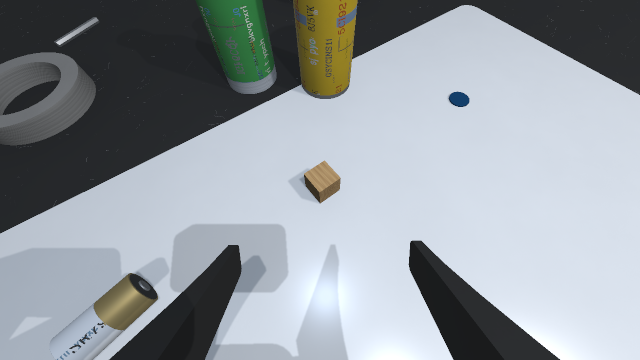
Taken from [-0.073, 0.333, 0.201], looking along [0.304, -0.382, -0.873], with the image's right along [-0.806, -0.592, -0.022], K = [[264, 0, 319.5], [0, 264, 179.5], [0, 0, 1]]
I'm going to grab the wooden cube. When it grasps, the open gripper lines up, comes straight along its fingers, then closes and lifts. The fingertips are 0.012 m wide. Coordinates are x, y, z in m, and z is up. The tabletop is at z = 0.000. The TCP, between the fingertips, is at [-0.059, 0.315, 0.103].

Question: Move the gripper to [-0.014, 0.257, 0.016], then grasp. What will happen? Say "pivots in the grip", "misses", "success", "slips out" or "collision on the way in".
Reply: slips out
